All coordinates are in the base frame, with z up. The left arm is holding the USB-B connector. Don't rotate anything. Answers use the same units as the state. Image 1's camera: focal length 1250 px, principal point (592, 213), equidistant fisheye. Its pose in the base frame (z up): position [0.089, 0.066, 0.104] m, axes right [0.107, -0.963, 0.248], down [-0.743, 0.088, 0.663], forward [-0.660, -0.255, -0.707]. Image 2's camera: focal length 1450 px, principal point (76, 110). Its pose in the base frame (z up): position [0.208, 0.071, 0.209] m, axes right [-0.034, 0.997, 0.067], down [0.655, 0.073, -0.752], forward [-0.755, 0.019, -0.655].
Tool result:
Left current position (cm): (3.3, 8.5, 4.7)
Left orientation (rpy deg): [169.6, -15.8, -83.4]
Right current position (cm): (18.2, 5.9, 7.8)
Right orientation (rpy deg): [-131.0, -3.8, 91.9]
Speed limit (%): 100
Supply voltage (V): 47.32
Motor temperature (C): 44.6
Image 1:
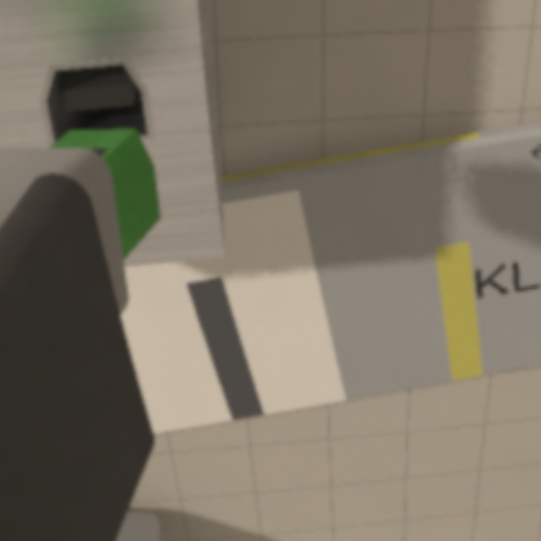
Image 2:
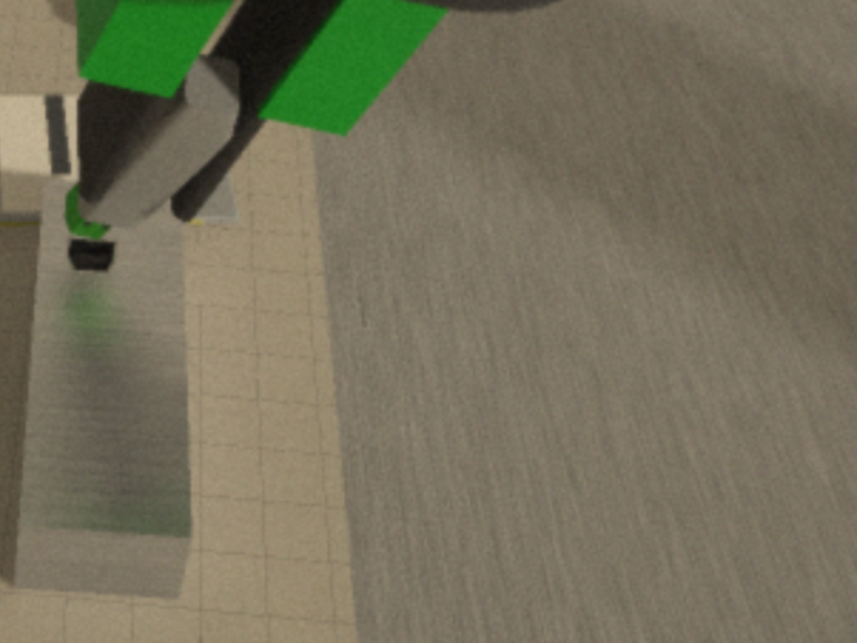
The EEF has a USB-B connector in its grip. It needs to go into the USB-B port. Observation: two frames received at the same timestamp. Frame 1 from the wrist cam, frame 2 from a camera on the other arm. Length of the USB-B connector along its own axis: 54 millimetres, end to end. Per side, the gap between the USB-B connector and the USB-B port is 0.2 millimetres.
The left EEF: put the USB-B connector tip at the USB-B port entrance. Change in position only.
(0.0, 0.2, -0.9)
